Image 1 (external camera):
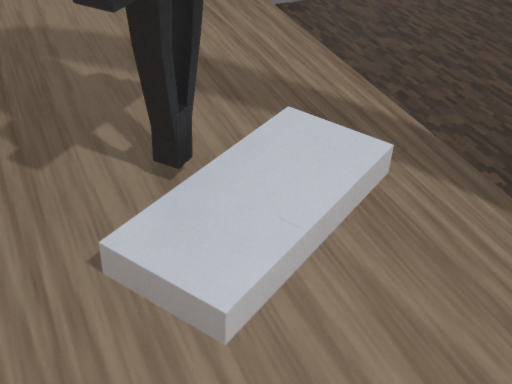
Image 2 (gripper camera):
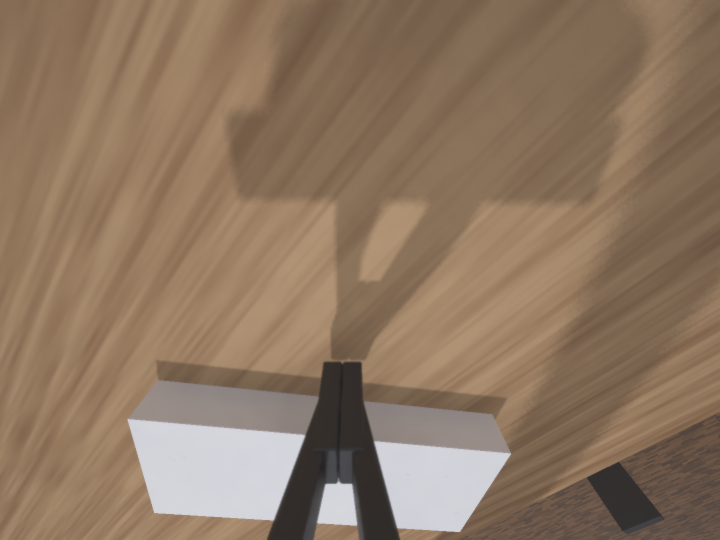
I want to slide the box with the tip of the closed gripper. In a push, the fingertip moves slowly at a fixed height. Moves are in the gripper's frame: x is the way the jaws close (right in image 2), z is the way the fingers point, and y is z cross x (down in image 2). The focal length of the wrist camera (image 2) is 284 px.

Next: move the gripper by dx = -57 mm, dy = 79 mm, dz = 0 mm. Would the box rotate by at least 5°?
Yes
